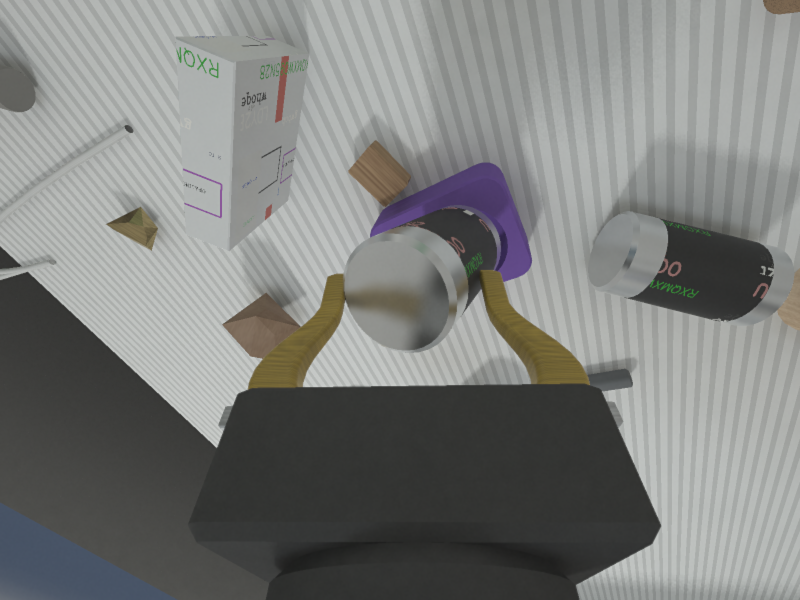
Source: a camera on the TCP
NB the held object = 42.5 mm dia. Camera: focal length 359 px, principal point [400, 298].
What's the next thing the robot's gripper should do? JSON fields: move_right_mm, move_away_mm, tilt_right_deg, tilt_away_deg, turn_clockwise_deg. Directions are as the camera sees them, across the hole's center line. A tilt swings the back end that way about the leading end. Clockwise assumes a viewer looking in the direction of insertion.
{"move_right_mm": 1.8, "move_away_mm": 8.5, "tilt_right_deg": 15, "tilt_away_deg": 13, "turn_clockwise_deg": 0}
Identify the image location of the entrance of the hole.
[462, 249]
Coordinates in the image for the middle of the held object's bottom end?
[458, 247]
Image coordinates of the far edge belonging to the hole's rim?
[458, 285]
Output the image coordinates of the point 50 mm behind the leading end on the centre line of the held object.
[421, 276]
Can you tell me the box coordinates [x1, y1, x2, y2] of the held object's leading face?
[423, 208, 497, 283]
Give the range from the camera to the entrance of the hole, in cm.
20.3 cm
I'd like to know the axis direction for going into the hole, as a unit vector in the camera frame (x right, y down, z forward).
[0.18, -0.58, 0.79]
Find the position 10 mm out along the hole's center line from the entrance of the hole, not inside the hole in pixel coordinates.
[461, 258]
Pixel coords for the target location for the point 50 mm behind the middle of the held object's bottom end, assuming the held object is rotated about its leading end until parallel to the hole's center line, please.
[452, 307]
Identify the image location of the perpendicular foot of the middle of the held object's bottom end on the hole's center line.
[461, 262]
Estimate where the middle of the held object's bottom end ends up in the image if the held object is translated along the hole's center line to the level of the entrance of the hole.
[460, 234]
